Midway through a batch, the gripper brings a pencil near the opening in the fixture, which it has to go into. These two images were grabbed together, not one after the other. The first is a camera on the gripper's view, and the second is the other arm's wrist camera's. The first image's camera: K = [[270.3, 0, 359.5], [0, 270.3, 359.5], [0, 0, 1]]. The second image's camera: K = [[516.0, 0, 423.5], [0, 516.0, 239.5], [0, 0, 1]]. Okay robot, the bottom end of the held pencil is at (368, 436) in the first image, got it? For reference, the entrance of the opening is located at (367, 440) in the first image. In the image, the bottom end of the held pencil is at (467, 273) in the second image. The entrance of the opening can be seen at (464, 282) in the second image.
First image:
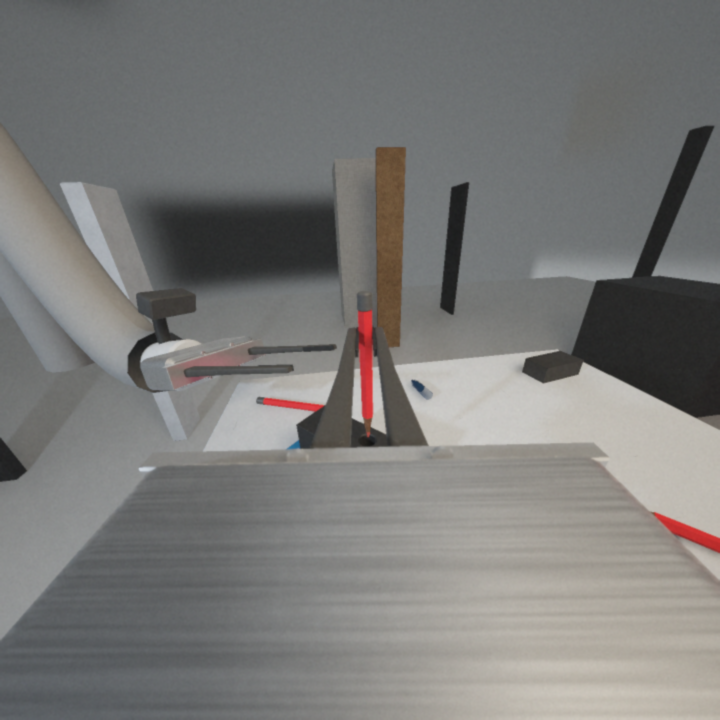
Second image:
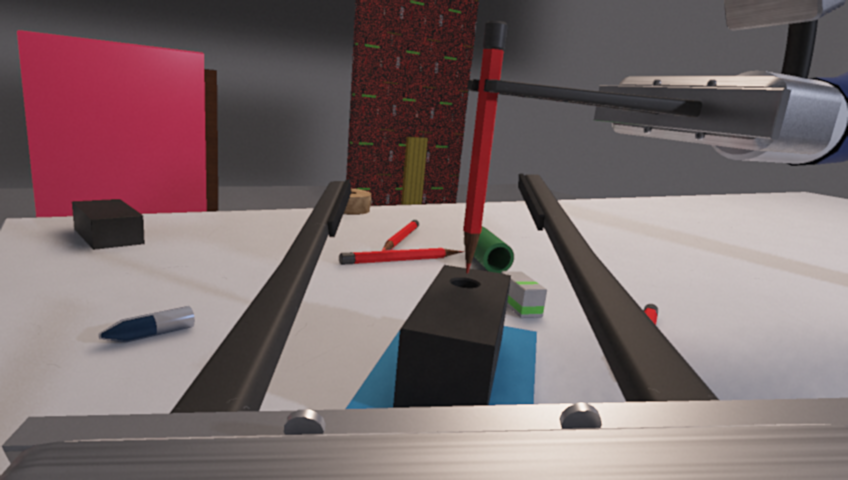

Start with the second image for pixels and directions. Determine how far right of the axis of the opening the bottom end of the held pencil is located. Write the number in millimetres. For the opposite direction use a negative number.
0.5
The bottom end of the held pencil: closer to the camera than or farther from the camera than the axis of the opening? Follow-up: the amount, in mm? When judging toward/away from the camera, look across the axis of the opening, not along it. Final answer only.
farther, 1.1 mm
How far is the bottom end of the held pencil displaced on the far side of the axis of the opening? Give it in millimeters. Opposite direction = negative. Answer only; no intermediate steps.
1.1
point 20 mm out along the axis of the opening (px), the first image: (366, 419)
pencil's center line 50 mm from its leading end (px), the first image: (366, 381)
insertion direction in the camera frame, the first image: [0.04, 0.90, 0.44]
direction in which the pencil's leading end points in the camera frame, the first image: [0.03, 0.90, 0.44]
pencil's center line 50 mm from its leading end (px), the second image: (479, 169)
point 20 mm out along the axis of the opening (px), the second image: (469, 242)
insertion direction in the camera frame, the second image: [-0.09, 0.96, 0.26]
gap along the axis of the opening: 4.5 mm
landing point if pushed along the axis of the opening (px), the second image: (466, 282)
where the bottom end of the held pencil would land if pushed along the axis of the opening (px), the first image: (368, 440)
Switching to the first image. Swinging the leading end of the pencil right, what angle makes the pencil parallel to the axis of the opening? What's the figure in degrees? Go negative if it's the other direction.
0
